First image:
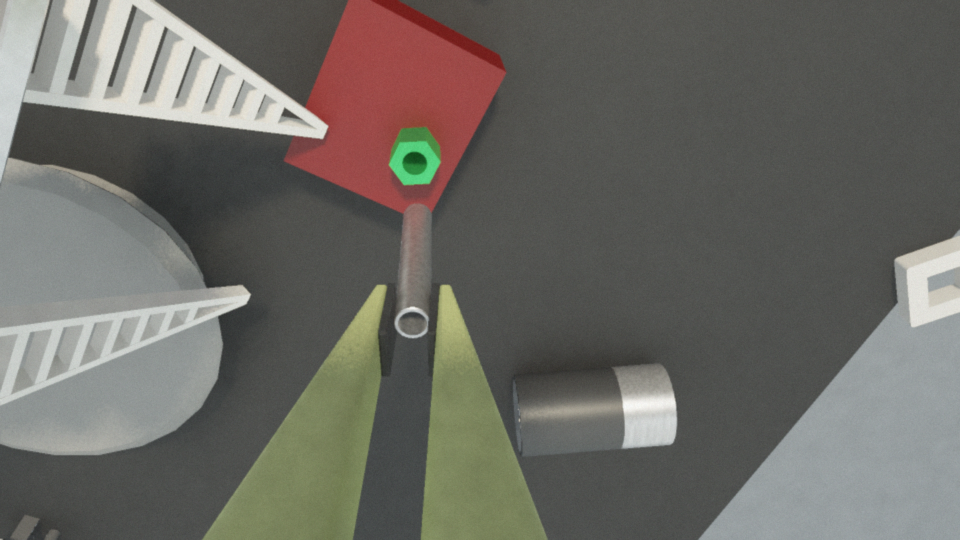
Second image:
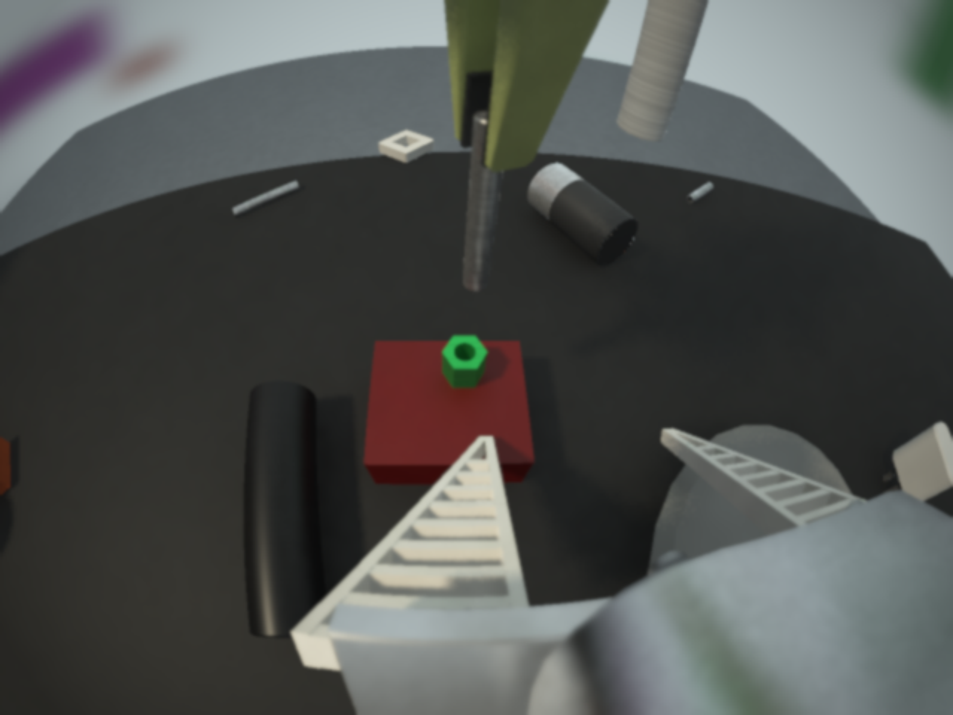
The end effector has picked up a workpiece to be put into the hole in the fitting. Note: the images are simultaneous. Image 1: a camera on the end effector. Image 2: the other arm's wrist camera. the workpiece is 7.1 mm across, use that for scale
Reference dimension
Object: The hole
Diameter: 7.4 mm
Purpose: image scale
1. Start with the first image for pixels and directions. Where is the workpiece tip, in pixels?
(417, 216)

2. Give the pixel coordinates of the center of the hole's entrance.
(414, 163)

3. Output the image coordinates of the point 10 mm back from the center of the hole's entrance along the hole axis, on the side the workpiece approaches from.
(413, 176)

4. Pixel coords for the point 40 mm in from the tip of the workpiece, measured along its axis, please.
(413, 301)

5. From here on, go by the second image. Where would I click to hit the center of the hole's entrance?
(464, 351)

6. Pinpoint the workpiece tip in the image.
(475, 281)

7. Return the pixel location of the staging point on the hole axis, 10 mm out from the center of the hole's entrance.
(466, 333)

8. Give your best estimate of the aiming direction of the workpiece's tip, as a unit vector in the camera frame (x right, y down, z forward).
[-0.07, 0.55, 0.83]

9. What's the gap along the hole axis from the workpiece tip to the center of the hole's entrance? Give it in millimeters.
30.6 mm

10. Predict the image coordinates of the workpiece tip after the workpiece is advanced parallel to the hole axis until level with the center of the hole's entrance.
(469, 346)

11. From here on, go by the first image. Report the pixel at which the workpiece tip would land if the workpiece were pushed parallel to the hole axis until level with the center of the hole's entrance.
(419, 171)

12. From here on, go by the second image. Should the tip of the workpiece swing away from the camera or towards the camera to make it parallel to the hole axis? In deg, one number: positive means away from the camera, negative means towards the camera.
0

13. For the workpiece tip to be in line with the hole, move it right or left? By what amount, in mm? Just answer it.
Left, 1.3 mm

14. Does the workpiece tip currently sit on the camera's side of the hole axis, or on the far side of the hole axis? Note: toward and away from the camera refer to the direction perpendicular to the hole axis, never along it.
Far side
